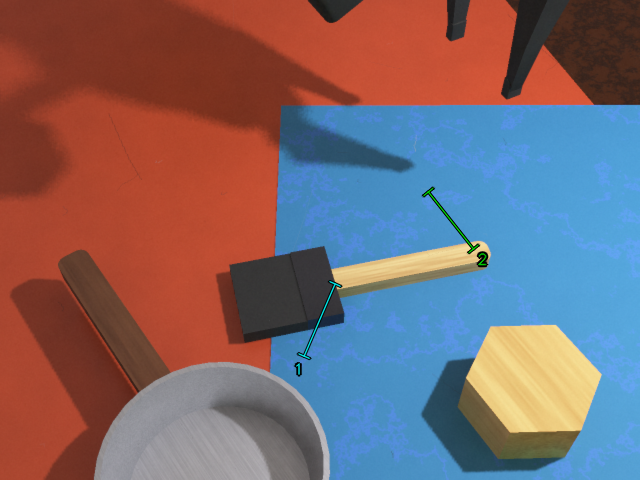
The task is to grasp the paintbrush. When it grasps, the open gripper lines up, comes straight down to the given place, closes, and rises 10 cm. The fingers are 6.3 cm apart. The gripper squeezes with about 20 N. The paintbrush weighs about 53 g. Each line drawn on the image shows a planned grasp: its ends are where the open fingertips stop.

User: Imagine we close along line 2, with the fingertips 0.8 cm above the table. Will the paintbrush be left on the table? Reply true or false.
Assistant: true

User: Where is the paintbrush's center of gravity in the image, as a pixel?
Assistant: [332, 284]
